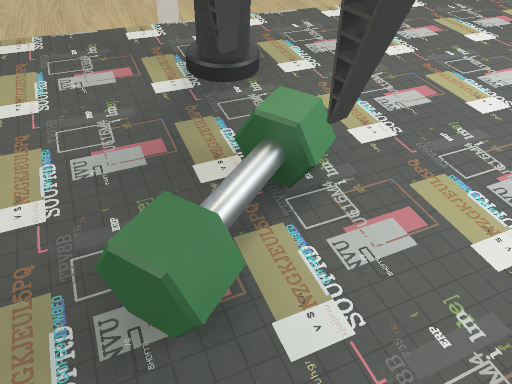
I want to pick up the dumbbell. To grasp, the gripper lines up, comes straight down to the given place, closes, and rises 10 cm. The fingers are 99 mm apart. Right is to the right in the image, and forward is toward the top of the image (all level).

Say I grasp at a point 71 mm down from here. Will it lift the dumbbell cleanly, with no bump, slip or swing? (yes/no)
no
